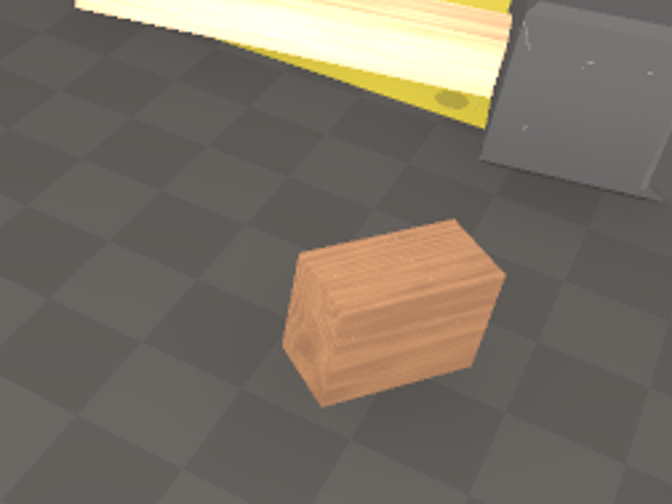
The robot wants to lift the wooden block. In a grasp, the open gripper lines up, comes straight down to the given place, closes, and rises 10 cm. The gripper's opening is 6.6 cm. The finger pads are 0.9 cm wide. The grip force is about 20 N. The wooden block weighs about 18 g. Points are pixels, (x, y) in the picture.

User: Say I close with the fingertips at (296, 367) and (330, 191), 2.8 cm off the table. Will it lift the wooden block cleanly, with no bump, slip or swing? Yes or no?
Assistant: No
